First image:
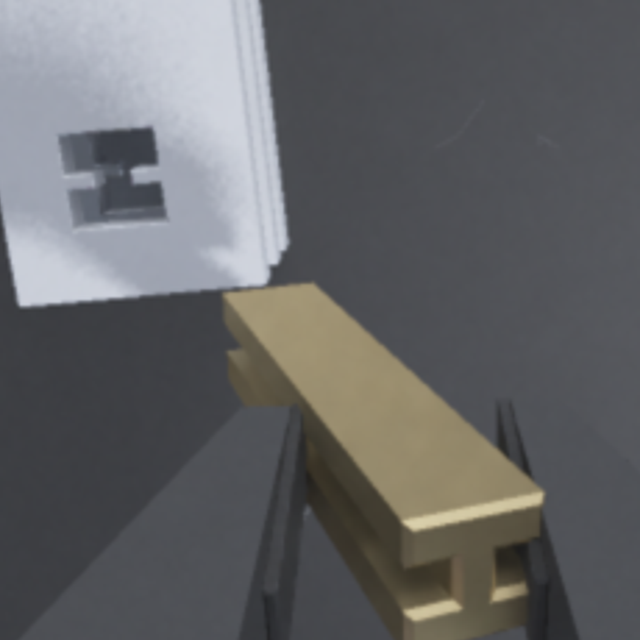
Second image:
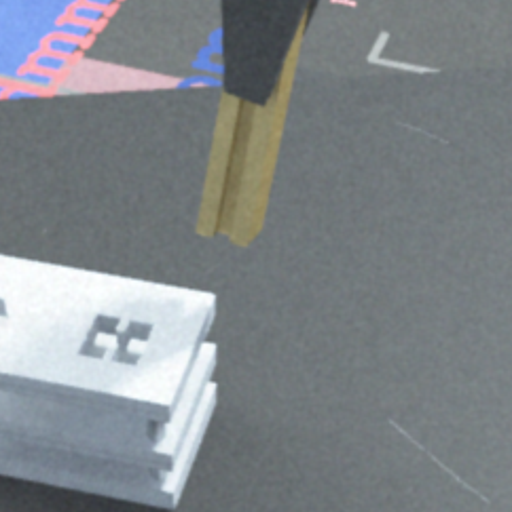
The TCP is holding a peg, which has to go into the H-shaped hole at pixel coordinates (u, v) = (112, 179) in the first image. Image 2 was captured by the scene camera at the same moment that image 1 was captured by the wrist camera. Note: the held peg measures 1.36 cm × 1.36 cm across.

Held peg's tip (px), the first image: x=269, y=330
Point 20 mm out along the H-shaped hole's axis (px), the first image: x=77, y=194
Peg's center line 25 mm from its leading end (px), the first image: x=317, y=387
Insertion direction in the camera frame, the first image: [-0.02, -0.25, 0.97]
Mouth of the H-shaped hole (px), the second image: x=116, y=339
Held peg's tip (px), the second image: x=228, y=232
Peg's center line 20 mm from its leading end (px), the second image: x=243, y=158
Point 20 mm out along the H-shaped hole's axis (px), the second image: x=112, y=280
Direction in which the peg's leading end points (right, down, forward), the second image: [-0.19, 0.85, 0.50]
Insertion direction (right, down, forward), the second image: [-0.01, 0.66, 0.75]
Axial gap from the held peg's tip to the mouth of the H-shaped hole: 20 mm
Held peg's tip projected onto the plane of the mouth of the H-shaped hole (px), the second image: x=228, y=290
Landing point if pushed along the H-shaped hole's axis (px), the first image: x=282, y=301

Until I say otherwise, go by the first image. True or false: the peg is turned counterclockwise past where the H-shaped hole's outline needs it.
False

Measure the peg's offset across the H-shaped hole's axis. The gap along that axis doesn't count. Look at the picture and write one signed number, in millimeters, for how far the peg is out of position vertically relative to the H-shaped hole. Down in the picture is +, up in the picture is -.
+21 mm

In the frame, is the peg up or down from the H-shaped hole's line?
It's down from the line in the frame.

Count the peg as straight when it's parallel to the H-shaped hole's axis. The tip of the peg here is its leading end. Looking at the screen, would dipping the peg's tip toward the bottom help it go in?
Yes

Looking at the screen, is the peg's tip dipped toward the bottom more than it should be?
No

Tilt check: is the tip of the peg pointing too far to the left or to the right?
left

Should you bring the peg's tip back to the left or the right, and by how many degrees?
The right, 20.5°

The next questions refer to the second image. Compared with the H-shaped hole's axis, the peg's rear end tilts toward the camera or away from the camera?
Away

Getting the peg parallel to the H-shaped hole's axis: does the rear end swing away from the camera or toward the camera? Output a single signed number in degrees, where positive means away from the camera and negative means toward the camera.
-17.5
